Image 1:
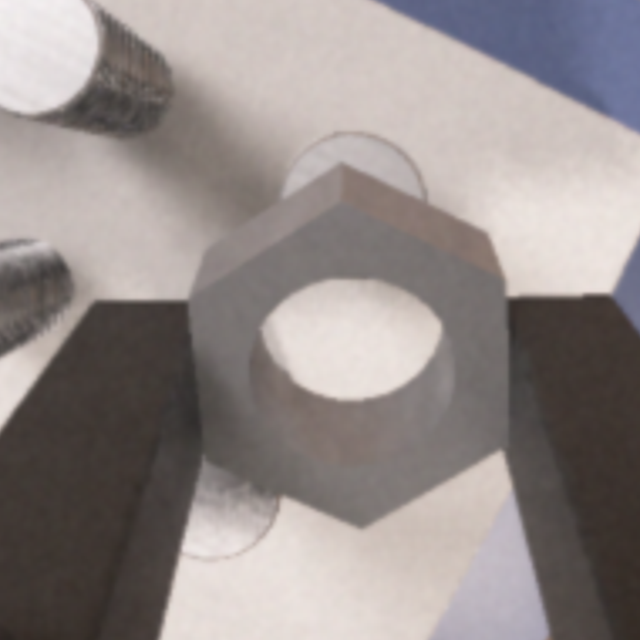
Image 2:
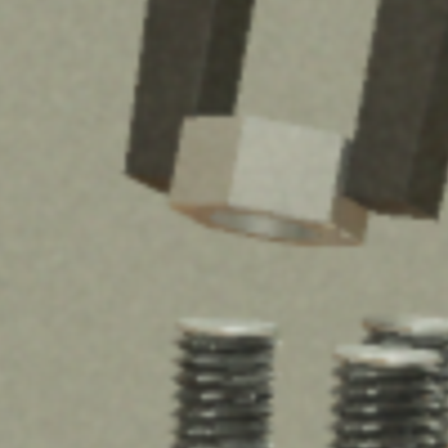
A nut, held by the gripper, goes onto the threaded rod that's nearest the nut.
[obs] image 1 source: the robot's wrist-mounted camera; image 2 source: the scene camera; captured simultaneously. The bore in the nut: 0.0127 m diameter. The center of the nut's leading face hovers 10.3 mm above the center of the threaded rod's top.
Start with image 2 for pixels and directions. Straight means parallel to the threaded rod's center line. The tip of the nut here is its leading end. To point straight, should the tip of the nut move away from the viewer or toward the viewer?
away
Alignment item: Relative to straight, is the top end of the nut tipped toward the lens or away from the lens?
The top end is tipped 13° away from the lens.
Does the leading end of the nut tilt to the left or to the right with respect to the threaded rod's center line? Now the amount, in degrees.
7° left
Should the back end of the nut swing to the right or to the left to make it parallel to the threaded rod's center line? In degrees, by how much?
7° left
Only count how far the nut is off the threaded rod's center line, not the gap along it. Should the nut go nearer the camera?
Yes
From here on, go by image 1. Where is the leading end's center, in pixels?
(351, 316)
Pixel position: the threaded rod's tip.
(352, 205)
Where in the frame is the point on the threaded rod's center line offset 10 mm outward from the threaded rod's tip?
(353, 207)
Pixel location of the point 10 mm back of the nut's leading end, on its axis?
(352, 373)
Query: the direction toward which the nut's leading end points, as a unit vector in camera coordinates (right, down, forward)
[0.03, -0.22, 0.98]
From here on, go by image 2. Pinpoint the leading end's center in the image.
(266, 226)
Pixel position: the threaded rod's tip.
(228, 323)
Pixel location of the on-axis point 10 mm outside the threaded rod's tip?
(233, 232)
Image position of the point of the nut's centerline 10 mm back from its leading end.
(281, 139)
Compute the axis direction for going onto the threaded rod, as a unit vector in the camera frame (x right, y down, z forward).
[-0.06, 1.00, 0.07]
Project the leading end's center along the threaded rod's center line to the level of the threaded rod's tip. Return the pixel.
(260, 319)
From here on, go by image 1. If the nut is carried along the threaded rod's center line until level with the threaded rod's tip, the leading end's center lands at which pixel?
(350, 302)
